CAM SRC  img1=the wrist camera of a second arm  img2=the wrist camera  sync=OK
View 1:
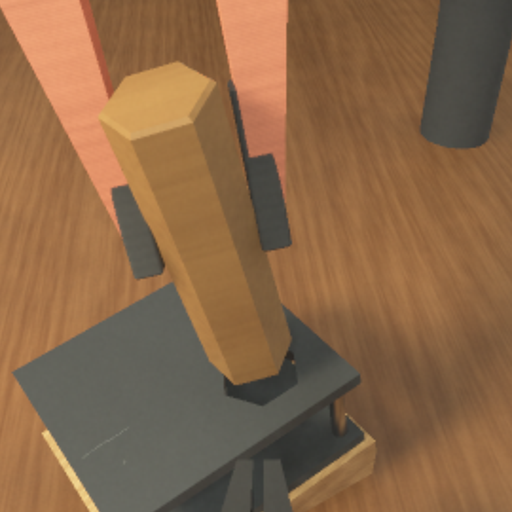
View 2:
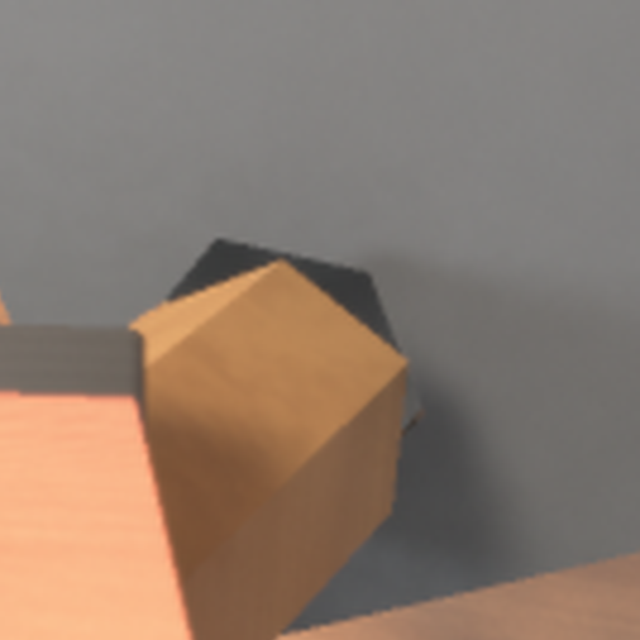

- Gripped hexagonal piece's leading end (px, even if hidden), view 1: (251, 352)
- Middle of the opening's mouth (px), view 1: (259, 373)
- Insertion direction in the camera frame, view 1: [0.14, 0.65, 0.75]
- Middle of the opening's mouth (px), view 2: (273, 378)
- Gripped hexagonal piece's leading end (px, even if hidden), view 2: (273, 407)
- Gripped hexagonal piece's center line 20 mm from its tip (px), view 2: (179, 491)
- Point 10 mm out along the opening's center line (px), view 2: (238, 427)
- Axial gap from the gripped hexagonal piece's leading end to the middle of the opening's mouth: 7.5 mm
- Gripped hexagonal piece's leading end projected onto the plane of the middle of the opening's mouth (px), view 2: (298, 371)
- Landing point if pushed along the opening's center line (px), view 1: (255, 368)

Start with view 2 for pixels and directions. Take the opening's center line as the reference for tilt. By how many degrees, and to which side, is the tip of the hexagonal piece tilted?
4° to the right

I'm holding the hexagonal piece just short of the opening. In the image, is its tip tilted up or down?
Down

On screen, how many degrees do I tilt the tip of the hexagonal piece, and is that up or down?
4°, up

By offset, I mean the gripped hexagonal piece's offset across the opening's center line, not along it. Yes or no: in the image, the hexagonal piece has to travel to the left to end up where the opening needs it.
Yes

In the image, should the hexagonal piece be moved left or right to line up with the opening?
Left

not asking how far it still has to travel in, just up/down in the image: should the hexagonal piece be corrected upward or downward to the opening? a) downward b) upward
a

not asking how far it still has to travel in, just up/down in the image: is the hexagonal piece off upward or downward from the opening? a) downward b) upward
b
